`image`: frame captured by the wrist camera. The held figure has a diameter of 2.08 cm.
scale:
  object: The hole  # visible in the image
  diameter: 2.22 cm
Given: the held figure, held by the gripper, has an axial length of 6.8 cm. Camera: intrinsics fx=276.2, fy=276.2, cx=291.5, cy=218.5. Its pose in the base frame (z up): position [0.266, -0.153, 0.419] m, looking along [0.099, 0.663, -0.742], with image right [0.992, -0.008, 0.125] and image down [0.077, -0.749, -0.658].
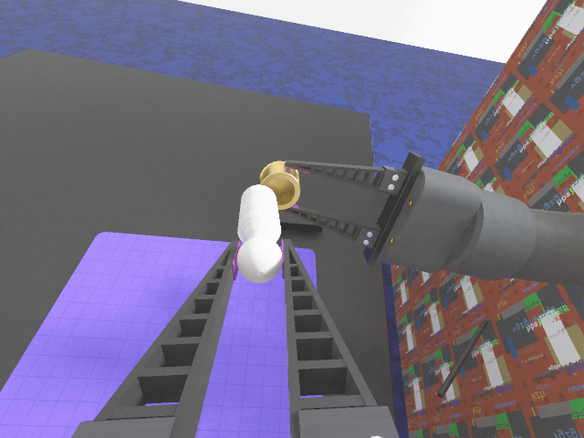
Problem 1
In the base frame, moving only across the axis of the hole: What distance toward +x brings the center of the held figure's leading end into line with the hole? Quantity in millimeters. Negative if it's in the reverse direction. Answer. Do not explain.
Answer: +14.3
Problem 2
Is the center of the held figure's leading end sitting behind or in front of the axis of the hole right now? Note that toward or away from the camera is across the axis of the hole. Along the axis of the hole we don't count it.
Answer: in front
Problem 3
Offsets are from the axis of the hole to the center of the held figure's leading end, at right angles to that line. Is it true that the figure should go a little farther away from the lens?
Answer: Yes
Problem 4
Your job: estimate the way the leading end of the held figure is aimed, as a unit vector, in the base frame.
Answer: [-0.06, 0.93, -0.36]
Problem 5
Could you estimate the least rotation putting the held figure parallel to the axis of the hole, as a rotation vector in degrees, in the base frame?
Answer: [0, -1, -3]
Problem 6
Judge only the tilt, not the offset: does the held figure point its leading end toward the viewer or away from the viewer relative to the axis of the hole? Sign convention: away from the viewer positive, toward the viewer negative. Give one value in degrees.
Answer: 0
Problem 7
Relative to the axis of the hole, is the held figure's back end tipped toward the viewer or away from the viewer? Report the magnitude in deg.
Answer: 0 degrees
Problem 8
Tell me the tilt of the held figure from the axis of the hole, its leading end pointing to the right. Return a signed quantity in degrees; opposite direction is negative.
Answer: -3
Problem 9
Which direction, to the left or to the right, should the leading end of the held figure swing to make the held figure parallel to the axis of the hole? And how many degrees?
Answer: 3 degrees right
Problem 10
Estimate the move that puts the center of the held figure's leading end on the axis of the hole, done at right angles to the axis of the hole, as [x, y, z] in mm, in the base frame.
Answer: [14.3, -3.4, -9.0]
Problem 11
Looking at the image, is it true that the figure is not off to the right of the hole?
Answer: Yes
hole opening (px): (280, 191)
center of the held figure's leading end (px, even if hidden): (258, 200)
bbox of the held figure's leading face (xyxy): [242, 185, 275, 215]
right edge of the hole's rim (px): (294, 192)
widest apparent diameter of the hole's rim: 30 px
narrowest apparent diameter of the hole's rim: 27 px
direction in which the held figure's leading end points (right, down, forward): [-0.11, -0.47, 0.88]
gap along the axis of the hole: 41.6 mm
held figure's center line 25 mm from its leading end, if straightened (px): (256, 220)
